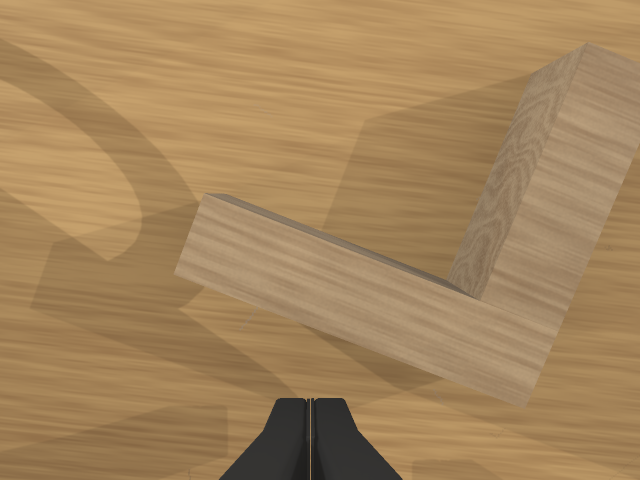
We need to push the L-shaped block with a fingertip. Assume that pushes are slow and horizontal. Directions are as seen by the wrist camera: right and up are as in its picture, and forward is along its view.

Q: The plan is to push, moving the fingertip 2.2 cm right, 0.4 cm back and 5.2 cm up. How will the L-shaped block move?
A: It slides, and turns clockwise by about 15° (seen from above).
